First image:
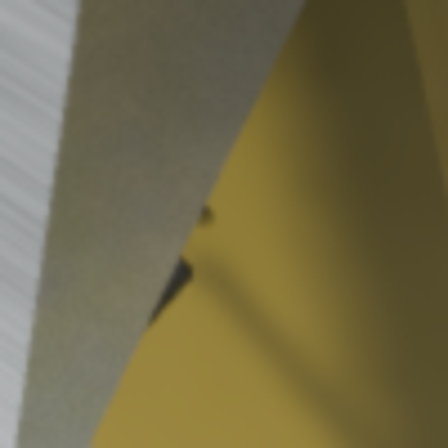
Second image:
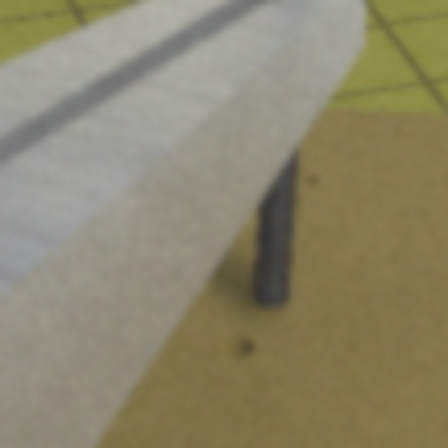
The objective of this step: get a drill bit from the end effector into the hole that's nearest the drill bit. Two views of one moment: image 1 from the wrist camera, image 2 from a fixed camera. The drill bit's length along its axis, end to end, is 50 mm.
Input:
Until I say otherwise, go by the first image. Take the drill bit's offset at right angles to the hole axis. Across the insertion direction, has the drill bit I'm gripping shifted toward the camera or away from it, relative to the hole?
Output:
It has shifted away from the camera.
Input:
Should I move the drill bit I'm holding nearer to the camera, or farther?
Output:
I should move it nearer.
